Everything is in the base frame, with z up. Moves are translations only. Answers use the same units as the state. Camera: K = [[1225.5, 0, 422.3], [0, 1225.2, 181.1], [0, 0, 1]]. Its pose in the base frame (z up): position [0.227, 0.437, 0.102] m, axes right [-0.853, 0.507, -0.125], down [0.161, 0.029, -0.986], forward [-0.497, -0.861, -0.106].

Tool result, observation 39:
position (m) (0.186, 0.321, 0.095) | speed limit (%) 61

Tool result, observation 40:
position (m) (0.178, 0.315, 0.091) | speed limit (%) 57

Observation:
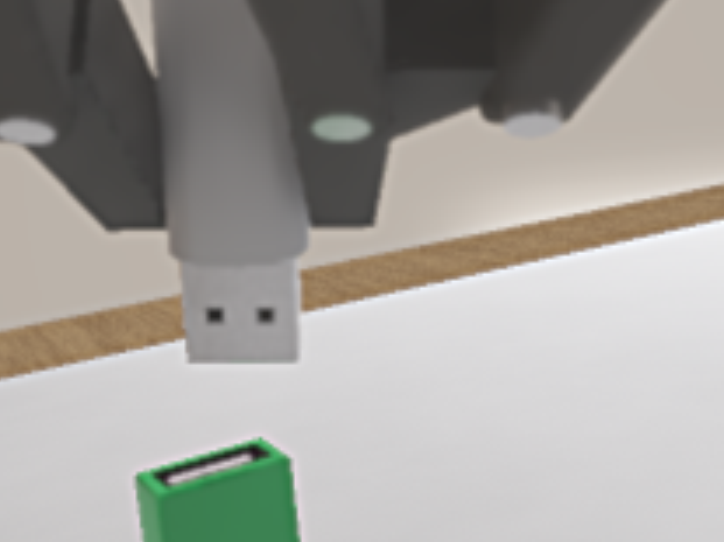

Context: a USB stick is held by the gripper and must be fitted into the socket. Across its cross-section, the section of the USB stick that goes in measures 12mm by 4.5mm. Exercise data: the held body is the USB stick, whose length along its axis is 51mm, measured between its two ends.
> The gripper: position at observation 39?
(0.186, 0.321, 0.095)
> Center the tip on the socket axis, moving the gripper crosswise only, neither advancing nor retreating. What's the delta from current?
(0.004, -0.004, 0.000)
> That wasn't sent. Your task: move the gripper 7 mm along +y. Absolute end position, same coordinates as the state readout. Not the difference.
(0.178, 0.322, 0.091)
